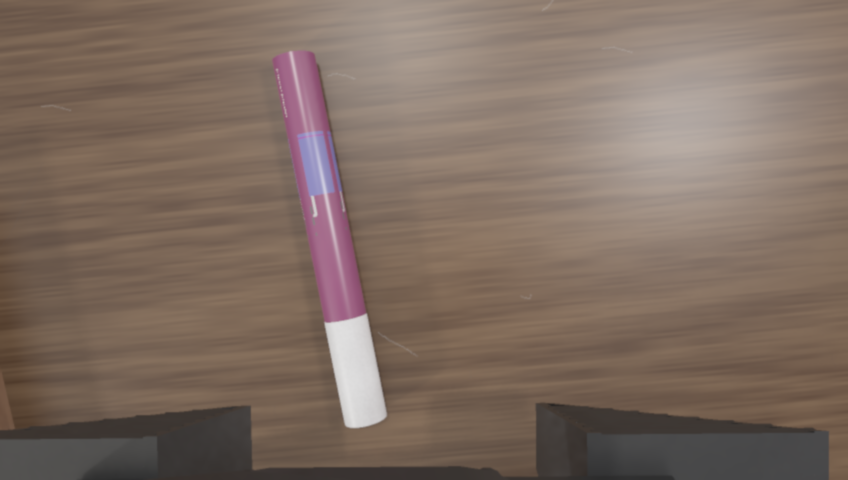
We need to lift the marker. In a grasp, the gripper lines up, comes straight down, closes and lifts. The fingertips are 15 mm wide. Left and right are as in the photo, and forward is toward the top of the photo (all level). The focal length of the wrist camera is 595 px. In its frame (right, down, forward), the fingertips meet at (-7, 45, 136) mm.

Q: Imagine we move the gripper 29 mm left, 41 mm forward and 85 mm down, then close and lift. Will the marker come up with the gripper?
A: No.

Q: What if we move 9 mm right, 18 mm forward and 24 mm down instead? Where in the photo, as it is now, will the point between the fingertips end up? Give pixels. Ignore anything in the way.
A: (434, 336)

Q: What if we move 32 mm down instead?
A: (400, 395)
